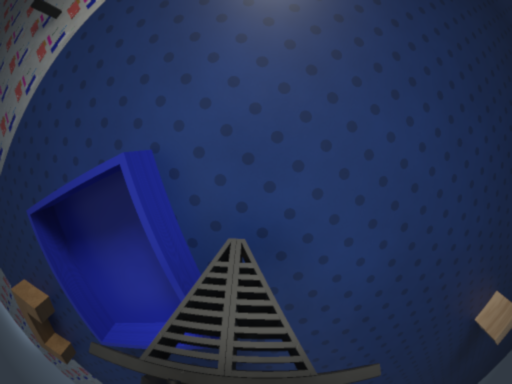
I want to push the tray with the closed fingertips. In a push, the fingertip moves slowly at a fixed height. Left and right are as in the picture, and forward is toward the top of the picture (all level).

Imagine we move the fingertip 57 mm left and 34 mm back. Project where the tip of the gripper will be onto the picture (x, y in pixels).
[150, 289]

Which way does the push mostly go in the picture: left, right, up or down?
left

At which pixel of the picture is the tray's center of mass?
[116, 266]

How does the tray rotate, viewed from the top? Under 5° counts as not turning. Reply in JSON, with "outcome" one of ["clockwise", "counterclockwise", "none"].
{"outcome": "clockwise"}

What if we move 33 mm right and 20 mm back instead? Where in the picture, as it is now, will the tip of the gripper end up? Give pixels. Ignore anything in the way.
[299, 279]

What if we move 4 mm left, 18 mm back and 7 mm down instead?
[233, 268]

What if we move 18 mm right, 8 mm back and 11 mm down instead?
[271, 251]
